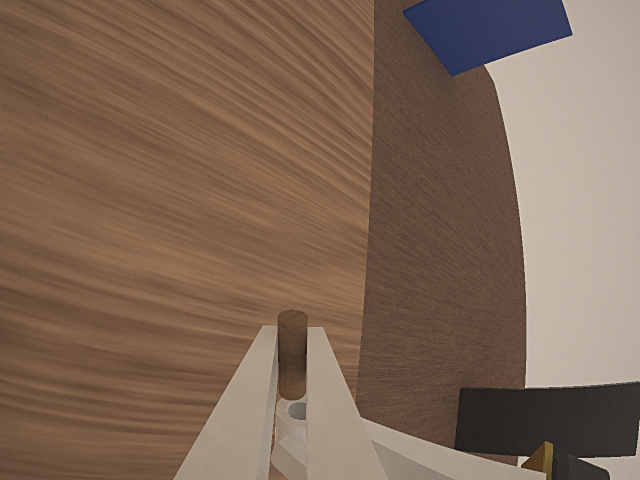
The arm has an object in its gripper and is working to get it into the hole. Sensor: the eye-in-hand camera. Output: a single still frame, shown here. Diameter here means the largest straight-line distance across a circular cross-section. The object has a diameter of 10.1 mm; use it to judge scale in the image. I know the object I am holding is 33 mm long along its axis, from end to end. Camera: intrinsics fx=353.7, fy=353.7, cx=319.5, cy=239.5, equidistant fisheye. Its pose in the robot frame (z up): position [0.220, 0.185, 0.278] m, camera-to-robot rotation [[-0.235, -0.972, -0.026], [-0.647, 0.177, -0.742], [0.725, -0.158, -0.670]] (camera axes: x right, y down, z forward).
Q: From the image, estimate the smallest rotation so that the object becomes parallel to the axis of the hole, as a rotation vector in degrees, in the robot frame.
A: [1, -3, -1]

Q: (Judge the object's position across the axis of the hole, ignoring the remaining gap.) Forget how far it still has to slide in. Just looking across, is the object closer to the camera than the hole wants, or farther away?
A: closer

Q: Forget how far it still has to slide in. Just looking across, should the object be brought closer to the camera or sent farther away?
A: farther away

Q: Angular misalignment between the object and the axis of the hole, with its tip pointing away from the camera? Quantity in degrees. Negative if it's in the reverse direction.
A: -0.6

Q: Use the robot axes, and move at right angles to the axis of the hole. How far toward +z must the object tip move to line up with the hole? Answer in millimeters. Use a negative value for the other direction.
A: +1.1

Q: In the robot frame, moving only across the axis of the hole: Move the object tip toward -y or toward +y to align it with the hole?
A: -y

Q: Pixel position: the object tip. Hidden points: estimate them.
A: [292, 391]

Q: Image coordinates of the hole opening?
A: [300, 409]

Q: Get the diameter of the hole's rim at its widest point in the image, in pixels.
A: 26

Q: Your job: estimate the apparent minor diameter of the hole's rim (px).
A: 18

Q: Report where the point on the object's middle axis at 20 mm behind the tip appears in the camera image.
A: [292, 349]

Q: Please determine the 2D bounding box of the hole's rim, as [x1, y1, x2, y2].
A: [288, 400, 313, 418]

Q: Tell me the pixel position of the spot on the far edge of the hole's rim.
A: [301, 400]

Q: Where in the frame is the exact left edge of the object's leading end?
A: [279, 390]

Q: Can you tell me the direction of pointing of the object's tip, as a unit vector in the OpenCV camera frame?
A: [-0.04, 0.95, 0.30]

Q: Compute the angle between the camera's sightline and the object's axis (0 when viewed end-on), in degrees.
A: 47.8

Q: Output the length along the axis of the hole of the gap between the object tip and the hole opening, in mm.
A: 12.2

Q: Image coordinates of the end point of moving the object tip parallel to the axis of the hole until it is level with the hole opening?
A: [290, 413]

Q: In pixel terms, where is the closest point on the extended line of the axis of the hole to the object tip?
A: [302, 387]

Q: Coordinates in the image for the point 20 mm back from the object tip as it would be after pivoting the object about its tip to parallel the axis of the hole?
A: [295, 350]
